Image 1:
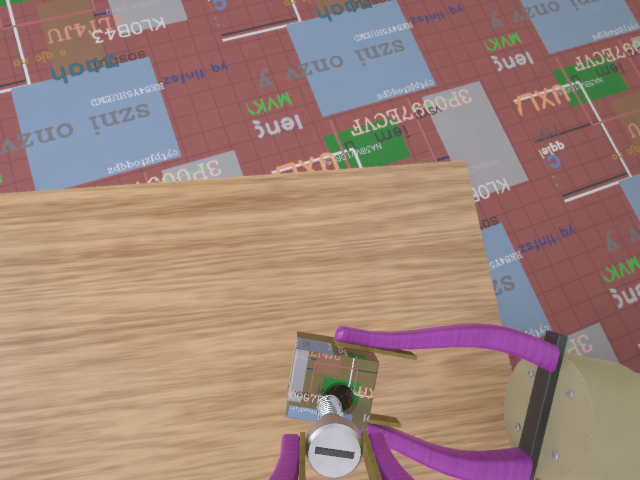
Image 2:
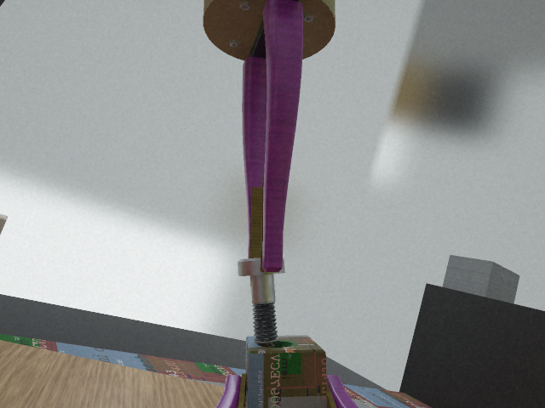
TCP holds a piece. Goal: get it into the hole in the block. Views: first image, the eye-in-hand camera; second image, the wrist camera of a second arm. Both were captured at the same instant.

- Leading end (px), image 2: [266, 341]
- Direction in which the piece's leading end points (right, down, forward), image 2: [0.07, 0.99, -0.15]
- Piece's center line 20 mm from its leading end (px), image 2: [263, 298]
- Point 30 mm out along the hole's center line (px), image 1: [346, 426]
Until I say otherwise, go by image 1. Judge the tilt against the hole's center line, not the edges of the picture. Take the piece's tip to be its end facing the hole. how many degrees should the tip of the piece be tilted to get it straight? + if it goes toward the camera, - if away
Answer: -4°
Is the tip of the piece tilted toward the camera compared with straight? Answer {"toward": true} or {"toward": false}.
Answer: {"toward": true}
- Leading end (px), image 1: [329, 406]
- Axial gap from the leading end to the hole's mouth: 0.5 mm
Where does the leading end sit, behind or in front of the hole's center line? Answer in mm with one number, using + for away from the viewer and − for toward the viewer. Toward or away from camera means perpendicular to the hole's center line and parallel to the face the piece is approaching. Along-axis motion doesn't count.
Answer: +2.1
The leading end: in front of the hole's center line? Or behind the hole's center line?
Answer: Behind
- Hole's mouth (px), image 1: [340, 399]
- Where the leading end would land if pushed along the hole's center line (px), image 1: [328, 405]
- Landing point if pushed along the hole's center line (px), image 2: [266, 342]
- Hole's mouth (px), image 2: [275, 344]
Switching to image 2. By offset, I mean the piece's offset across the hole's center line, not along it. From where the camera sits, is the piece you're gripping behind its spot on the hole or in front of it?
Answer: Behind
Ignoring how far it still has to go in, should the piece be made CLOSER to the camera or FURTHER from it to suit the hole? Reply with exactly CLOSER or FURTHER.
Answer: CLOSER
